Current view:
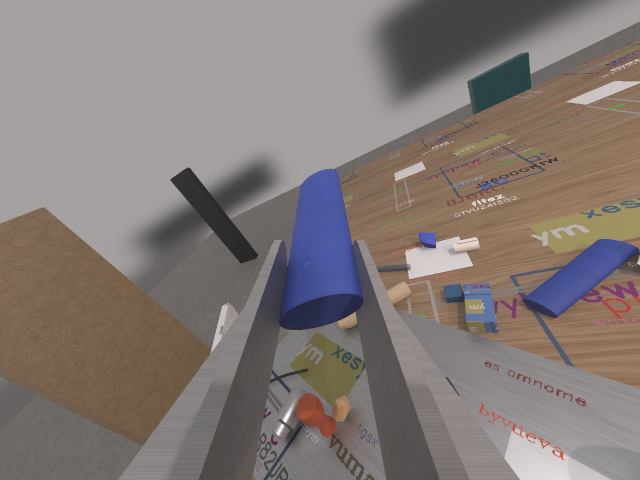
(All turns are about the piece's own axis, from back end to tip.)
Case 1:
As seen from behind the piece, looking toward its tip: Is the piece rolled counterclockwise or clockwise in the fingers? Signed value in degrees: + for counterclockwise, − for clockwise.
28.5

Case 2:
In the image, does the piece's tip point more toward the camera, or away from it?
away

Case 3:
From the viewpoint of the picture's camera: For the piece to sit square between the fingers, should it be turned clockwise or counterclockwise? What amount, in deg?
clockwise, 28.5°

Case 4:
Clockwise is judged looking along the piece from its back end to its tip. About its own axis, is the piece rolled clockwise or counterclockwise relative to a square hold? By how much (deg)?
counterclockwise, 28.5°
